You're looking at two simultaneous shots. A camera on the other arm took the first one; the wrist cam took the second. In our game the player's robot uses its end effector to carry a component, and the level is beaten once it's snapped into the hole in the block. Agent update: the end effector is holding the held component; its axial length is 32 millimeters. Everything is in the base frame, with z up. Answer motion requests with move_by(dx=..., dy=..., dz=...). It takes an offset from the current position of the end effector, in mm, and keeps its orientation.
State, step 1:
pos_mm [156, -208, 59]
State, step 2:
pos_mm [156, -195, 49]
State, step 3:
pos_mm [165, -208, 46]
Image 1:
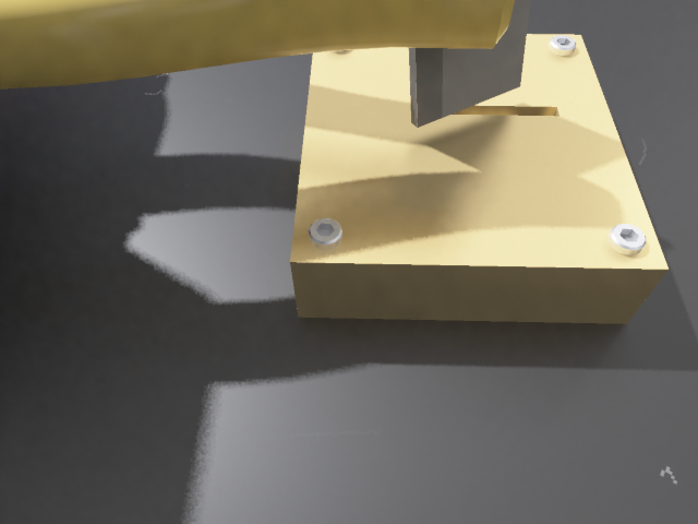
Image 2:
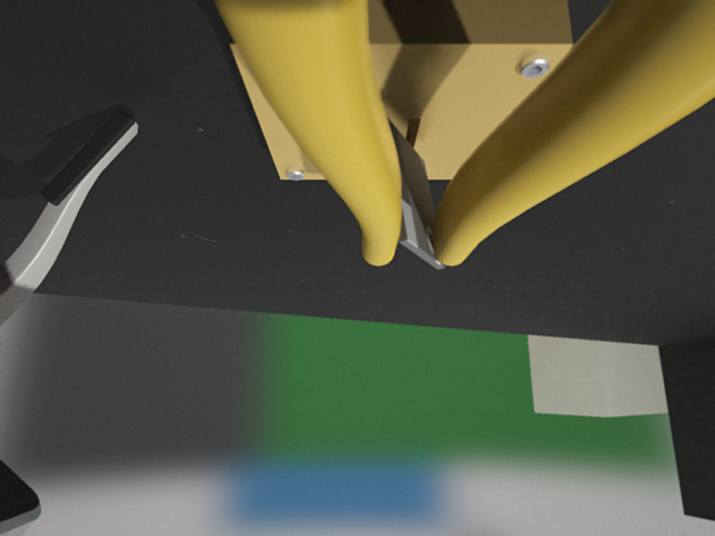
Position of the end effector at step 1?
[156, -208, 59]
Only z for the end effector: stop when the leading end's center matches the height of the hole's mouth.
move_by(dx=0, dy=0, dz=-3)
